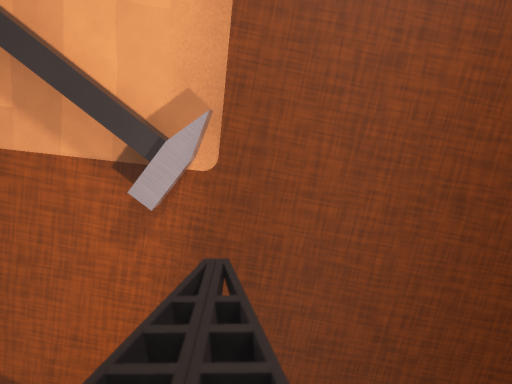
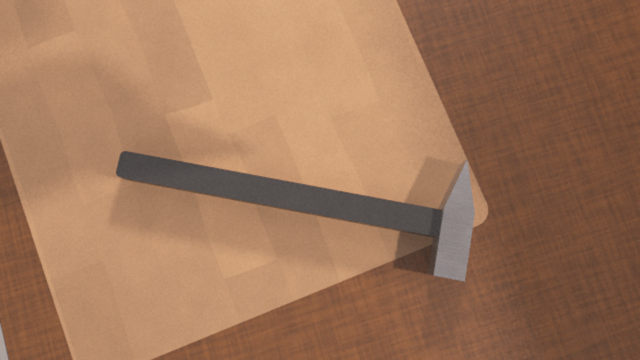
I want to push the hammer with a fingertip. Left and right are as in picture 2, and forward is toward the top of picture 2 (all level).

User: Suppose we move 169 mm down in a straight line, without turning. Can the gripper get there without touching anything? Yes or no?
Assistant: No
